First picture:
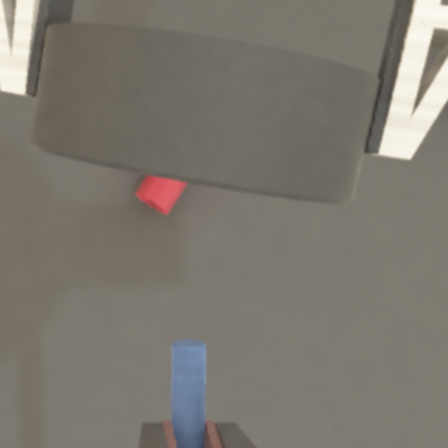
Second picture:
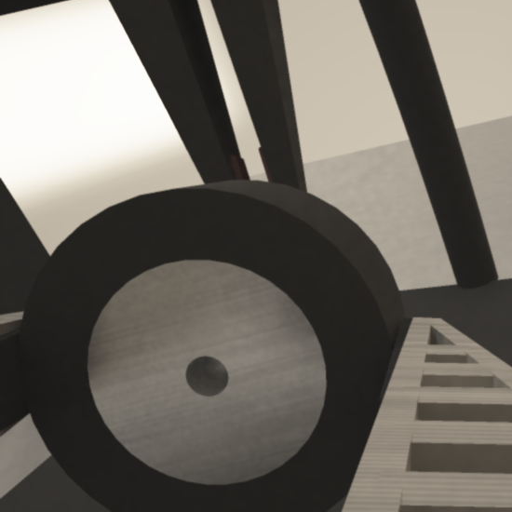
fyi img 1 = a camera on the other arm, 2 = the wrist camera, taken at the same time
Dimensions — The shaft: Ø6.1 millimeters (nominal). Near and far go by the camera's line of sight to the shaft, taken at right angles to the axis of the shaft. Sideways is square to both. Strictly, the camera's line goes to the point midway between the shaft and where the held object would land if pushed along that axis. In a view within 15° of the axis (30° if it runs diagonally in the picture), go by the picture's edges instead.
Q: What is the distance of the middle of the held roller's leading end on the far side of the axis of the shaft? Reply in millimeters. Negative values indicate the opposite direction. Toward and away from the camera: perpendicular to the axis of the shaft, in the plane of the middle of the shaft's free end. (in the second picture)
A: 0.2
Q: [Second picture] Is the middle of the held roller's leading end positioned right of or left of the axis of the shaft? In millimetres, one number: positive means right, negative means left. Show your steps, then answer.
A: Leading end at [256, 329], shaft at [275, 283]
Gap along the axis ≈ 30.1 mm
Pushed straight on, it lands at [280, 286]
Its miss has a component of 5.5 px right
Scale that way ≈ 4.24 px/mm
Offset = 5.5 / 4.24 = 1.3 mm
=> 1.3
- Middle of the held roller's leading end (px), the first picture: [186, 172]
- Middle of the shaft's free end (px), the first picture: [189, 342]
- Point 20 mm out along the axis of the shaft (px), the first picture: [190, 230]
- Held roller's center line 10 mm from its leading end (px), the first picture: [197, 115]
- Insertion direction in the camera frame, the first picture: [0.00, 0.99, 0.11]
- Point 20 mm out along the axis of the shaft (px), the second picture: [260, 309]
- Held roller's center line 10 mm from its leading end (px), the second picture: [234, 350]
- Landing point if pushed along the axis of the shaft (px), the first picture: [183, 341]
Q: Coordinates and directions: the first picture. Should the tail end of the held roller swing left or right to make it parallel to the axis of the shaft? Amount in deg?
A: Left, 10°
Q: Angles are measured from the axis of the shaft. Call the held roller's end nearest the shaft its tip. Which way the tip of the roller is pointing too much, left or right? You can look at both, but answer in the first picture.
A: It points too much to the left.
